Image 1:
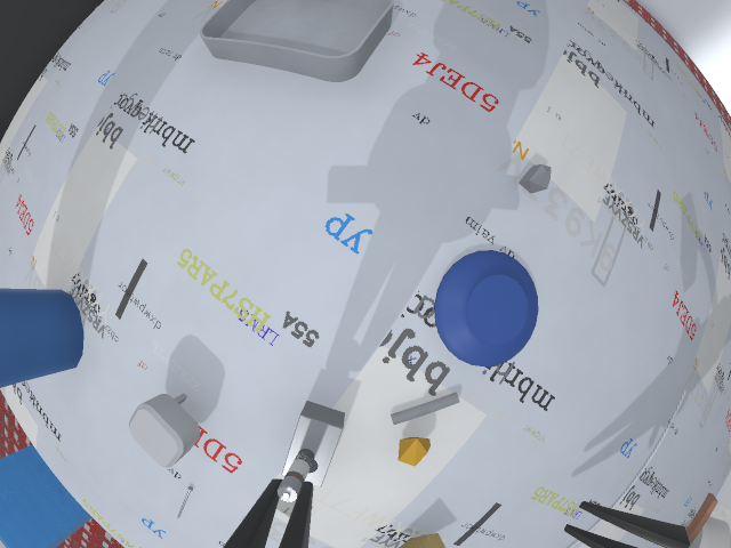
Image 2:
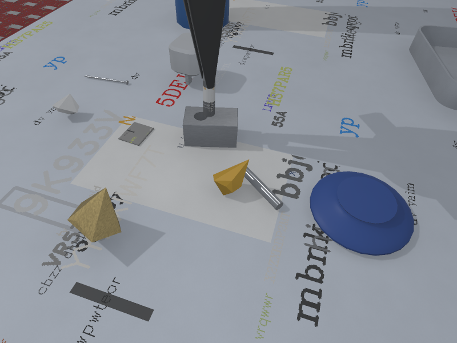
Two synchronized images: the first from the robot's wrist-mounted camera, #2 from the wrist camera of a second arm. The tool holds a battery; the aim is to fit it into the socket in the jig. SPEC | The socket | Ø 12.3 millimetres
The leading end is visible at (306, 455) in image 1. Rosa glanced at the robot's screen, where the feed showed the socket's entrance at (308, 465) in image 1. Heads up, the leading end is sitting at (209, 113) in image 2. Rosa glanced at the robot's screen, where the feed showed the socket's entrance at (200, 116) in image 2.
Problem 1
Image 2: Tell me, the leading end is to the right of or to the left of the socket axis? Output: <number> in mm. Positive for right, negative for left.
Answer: 7
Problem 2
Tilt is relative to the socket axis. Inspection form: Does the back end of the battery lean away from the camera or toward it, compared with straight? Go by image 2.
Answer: The back end leans 4° away from the camera.
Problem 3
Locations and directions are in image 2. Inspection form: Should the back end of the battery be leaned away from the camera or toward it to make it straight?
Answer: The back end should be leaned 4° toward the camera.
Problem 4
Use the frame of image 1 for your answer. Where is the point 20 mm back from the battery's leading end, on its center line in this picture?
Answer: (298, 471)
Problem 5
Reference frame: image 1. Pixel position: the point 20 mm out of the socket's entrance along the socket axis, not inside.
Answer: (303, 482)
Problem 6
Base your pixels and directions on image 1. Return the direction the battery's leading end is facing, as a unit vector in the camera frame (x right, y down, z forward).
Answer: [0.07, 0.07, 1.00]
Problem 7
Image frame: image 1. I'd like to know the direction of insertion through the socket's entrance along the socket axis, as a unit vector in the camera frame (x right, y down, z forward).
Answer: [0.00, 0.03, 1.00]
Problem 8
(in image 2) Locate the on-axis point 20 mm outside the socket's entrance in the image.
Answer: (200, 97)
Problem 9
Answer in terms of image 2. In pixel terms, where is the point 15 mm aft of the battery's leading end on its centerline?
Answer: (209, 99)
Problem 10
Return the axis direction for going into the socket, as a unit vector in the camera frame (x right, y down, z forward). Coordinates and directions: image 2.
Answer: [-0.03, 0.67, 0.74]
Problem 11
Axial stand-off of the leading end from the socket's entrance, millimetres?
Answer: 1 mm
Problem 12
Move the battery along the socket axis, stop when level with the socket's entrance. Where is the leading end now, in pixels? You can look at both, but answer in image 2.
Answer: (209, 114)
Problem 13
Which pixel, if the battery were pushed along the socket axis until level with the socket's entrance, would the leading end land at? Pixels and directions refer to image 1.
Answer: (306, 455)
